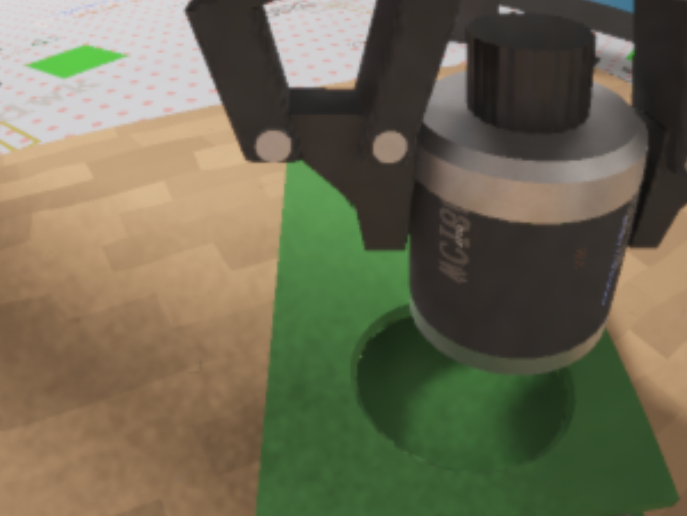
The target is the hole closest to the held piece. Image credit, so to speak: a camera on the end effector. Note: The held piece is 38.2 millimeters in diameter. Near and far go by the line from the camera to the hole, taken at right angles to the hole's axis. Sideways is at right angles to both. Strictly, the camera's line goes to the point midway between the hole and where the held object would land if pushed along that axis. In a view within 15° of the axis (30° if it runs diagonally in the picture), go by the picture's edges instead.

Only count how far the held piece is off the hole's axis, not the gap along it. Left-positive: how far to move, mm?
3.7 mm

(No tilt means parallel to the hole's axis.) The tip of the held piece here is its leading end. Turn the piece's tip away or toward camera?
toward

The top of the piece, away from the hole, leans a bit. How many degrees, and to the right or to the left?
7° to the left

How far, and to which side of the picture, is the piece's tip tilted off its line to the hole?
7° to the right

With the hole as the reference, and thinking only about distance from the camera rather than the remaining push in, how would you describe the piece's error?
Further from the camera than the target

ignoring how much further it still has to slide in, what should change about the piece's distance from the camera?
make it closer
